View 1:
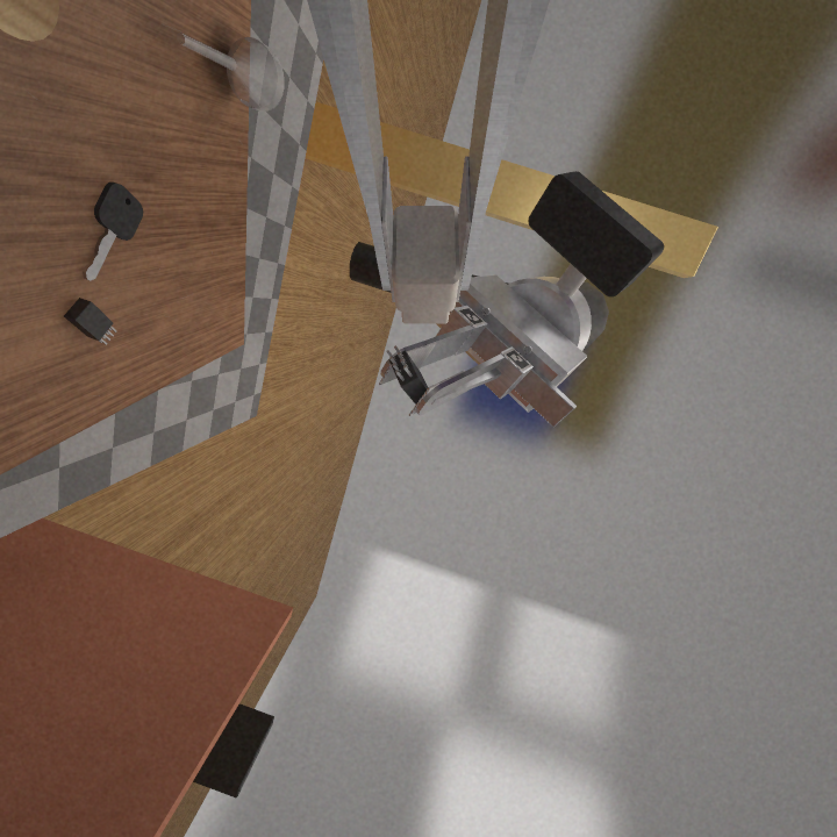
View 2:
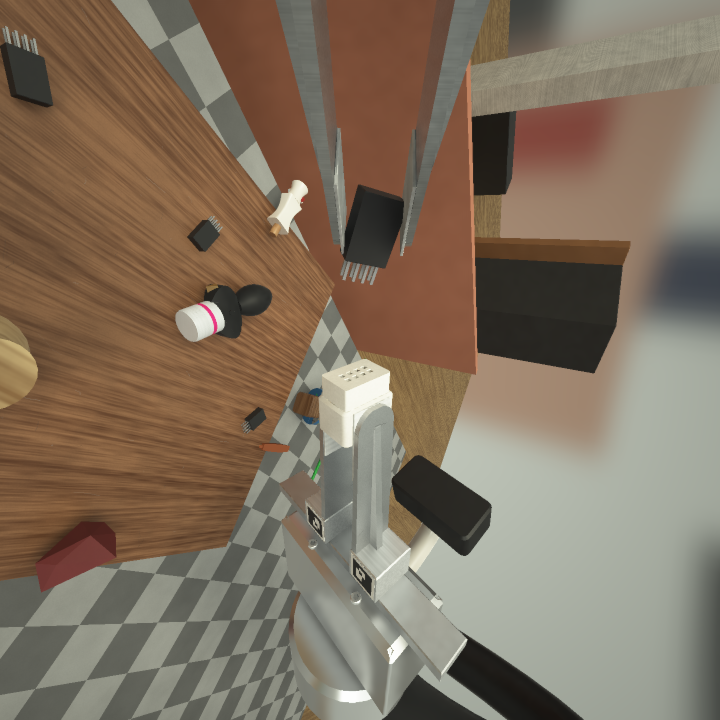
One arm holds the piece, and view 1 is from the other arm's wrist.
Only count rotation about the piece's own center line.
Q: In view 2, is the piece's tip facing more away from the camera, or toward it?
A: away
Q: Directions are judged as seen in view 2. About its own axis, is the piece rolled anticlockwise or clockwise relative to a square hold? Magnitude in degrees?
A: 18 degrees anticlockwise
